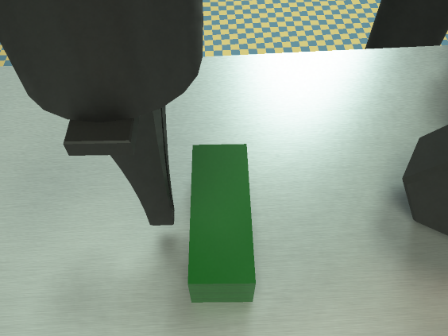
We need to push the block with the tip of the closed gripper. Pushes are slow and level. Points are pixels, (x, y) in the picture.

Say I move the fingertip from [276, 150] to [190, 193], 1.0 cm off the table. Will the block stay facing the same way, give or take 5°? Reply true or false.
false
